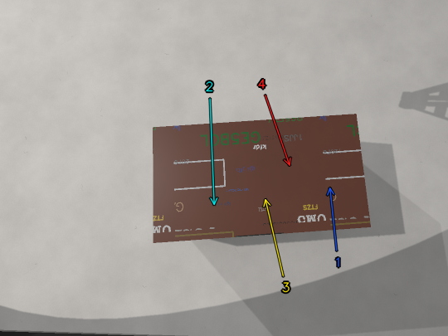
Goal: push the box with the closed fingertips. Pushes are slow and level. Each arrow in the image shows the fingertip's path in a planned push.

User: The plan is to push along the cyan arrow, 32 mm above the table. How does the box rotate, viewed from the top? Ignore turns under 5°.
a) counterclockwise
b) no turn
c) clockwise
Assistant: a
